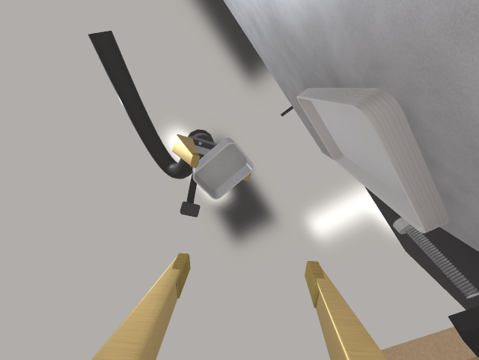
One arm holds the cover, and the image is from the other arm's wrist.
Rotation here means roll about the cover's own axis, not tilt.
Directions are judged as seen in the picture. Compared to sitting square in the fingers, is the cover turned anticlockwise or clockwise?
Clockwise
